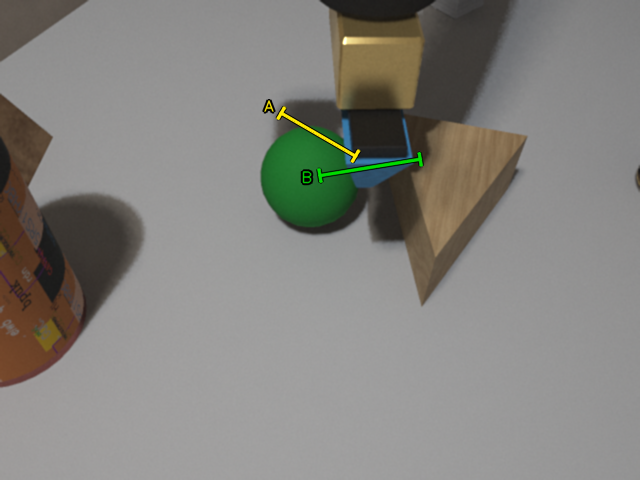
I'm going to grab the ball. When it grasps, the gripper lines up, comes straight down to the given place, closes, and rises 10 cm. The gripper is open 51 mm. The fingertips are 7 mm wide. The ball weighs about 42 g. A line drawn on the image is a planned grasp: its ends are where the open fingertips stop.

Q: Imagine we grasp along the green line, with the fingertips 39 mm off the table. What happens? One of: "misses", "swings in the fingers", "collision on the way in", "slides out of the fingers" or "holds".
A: collision on the way in
